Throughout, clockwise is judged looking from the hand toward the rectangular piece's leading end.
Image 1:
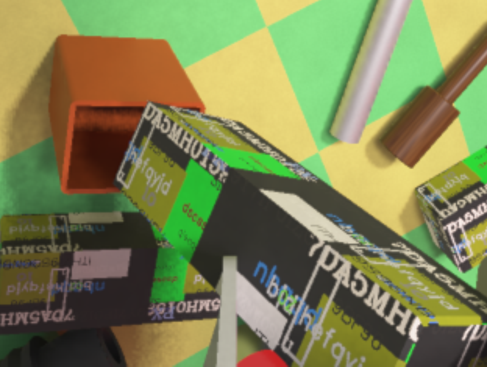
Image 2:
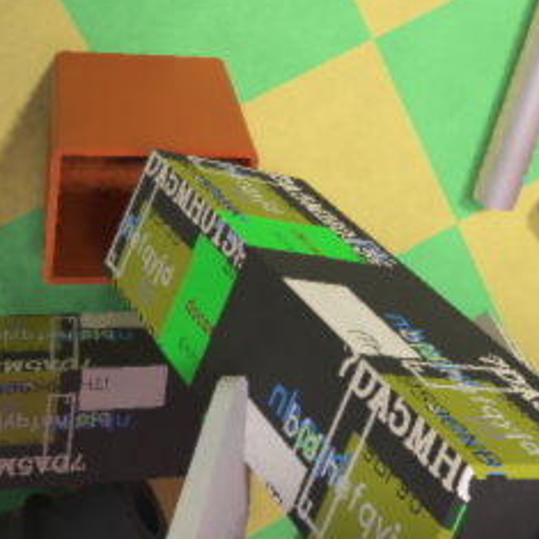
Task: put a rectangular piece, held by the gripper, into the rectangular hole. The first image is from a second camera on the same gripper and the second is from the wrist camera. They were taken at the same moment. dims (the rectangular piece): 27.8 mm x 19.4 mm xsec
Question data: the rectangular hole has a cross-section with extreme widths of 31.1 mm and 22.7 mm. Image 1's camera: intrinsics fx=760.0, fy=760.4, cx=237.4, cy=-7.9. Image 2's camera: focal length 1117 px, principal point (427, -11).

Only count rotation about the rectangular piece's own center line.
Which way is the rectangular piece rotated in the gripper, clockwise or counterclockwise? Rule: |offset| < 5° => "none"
clockwise
